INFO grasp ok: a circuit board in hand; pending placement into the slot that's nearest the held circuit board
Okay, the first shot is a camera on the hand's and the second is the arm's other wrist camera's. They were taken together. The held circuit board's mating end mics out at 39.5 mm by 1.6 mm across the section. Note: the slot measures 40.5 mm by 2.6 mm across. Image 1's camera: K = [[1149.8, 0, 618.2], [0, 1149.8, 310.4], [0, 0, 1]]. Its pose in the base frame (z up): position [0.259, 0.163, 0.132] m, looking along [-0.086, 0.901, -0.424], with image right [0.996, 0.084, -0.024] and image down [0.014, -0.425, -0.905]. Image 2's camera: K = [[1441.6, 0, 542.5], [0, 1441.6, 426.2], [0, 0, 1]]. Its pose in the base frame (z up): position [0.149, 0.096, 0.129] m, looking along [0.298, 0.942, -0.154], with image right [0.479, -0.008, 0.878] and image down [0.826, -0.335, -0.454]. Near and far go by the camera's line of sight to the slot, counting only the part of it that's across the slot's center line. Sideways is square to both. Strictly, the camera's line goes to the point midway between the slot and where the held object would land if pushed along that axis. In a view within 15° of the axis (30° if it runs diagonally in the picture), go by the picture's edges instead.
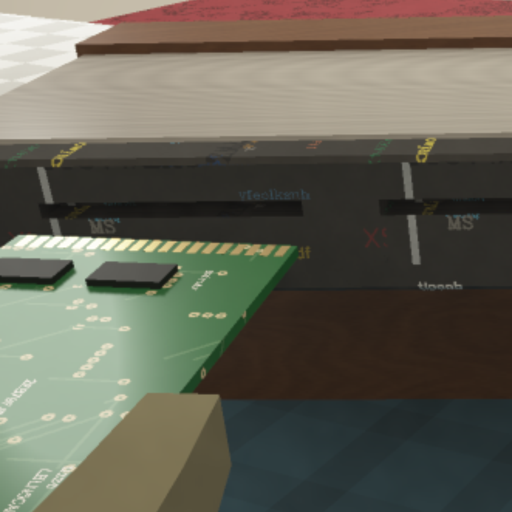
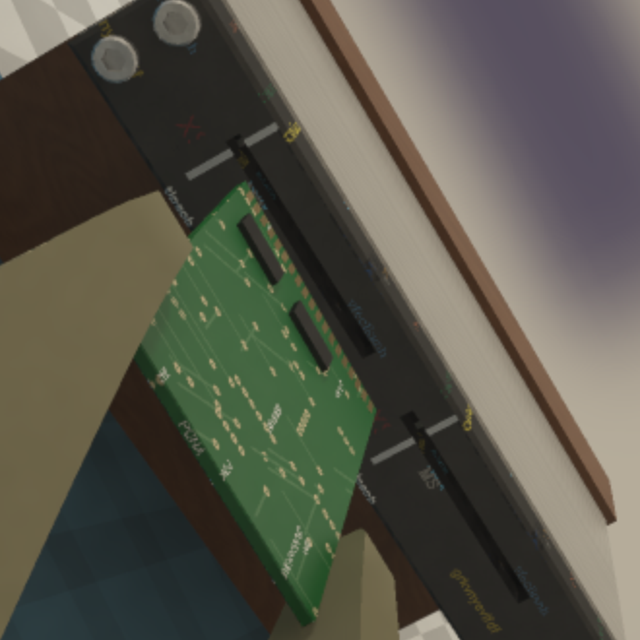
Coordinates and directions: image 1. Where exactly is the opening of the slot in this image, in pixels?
(170, 209)
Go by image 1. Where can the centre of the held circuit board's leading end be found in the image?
(158, 245)
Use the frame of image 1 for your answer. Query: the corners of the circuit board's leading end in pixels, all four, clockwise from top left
(20, 234), (297, 245), (298, 255), (22, 245)
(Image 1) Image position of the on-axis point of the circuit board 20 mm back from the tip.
(91, 307)
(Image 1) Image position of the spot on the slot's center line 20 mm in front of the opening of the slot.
(113, 260)
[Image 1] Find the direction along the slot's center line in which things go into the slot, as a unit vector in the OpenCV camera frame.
[0.03, -0.42, 0.90]
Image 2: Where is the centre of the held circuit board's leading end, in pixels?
(308, 300)
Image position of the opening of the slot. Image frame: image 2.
(303, 249)
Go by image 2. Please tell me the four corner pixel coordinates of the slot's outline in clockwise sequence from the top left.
(225, 141), (239, 133), (376, 351), (362, 358)
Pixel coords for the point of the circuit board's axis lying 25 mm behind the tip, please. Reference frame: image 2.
(281, 353)
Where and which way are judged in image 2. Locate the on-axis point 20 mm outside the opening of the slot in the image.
(286, 285)
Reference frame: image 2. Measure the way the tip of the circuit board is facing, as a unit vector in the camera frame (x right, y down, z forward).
[-0.01, -0.36, 0.93]
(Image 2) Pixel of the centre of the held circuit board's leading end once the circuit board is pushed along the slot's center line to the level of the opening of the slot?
(319, 272)
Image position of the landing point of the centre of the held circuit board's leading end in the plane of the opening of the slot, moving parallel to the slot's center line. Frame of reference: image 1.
(199, 207)
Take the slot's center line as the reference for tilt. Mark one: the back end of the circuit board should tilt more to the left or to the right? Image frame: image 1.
right
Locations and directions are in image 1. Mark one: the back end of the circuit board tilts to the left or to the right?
left
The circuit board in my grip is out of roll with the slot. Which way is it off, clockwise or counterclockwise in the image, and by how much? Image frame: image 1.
Clockwise, by 2°.
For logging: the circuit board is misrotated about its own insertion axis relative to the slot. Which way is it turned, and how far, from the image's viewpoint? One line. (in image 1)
clockwise 2 degrees
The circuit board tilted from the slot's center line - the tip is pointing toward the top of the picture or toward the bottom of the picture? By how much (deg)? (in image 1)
1° up
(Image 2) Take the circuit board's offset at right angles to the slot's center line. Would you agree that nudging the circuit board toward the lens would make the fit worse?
No
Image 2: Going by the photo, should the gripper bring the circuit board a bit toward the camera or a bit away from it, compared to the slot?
A bit toward the camera, 2.3 mm.
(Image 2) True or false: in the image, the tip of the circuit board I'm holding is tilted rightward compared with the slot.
True
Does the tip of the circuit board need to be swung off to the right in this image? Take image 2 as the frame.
No.
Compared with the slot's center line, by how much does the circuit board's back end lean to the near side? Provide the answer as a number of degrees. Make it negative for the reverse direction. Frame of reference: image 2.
0
